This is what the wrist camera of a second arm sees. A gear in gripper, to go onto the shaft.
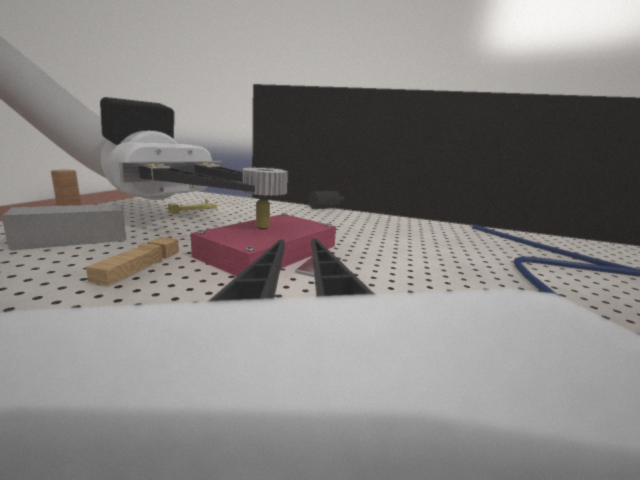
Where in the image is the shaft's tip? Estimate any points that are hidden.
[263, 200]

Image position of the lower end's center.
[264, 191]

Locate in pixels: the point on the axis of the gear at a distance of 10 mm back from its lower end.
[264, 179]

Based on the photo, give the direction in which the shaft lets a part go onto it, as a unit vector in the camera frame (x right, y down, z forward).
[-0.07, 0.95, 0.30]

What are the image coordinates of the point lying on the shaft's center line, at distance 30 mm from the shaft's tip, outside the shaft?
[263, 163]

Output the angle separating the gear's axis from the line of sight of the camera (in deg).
81 degrees

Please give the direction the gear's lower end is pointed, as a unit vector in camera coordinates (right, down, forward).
[-0.07, 0.95, 0.30]

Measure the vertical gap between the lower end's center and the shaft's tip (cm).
0.74 cm

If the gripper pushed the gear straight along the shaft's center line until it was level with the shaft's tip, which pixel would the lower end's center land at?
[264, 200]

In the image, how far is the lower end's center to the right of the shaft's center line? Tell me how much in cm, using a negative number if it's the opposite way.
+0.11

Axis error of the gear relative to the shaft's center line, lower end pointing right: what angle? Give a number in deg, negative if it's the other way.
0

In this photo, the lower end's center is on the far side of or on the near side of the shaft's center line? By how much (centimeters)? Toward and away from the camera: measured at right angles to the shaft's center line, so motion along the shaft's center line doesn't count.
Unclear from this view: probably between 1.50 cm to the near side and 0.40 cm to the far side. A closer look or another angle would help.

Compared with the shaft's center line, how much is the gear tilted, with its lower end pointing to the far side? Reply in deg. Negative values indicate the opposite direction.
0
